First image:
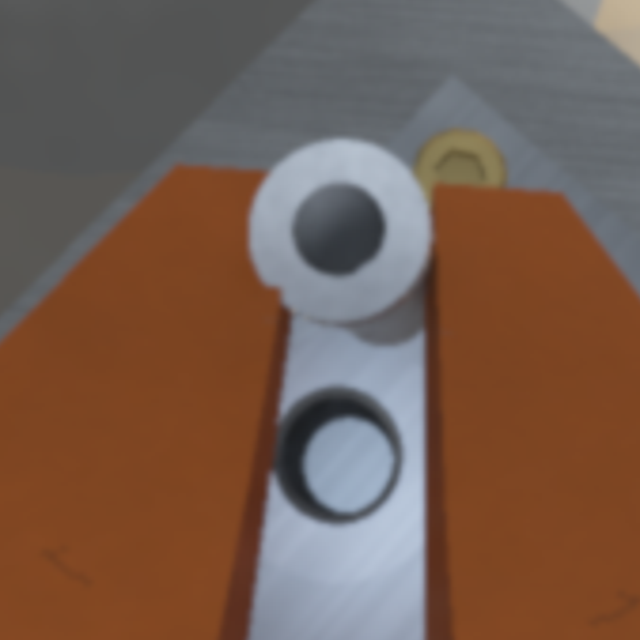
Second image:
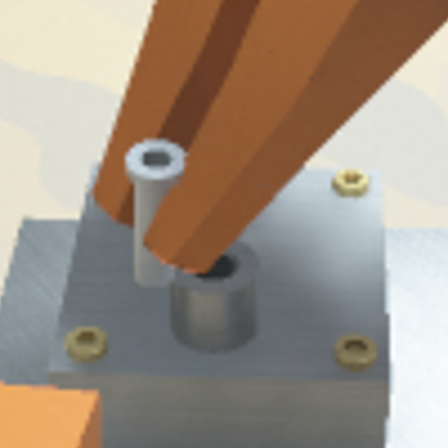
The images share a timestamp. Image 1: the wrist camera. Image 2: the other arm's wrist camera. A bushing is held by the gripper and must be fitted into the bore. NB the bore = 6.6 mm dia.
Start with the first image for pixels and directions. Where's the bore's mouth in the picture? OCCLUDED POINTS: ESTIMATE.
(337, 454)
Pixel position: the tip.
(385, 293)
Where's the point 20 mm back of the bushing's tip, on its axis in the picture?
(344, 236)
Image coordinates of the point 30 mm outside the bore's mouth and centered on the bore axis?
(308, 428)
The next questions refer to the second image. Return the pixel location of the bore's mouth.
(213, 264)
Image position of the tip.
(154, 273)
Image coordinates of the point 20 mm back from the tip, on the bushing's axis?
(156, 170)
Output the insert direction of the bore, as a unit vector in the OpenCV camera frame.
[-0.01, 0.81, 0.59]
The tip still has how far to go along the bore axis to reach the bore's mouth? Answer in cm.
0.13 cm
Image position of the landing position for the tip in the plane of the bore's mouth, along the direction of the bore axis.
(154, 279)
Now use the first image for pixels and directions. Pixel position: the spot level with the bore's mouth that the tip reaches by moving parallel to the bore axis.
(385, 296)
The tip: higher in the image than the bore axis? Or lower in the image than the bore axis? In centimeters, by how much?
higher, 0.91 cm
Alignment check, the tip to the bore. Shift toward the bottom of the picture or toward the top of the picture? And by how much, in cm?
down, 0.91 cm
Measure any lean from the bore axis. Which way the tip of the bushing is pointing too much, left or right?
It points too much to the right.
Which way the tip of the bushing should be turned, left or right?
It should be turned to the left.
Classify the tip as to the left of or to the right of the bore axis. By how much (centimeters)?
right, 0.29 cm
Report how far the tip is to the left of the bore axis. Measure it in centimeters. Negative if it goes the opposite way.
-0.29
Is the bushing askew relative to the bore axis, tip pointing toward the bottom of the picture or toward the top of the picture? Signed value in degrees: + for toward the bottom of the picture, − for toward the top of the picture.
0
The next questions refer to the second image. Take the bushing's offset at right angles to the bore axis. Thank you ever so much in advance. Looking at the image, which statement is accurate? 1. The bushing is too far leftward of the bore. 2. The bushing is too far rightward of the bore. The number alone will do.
1
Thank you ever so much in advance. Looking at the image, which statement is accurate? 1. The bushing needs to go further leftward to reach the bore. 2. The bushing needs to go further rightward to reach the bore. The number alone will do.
2
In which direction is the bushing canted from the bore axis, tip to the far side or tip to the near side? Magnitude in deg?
far side, 4 degrees
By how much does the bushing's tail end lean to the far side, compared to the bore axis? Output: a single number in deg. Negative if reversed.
-4
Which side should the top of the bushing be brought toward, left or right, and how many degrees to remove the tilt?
Left, 3°
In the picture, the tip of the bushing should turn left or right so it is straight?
right
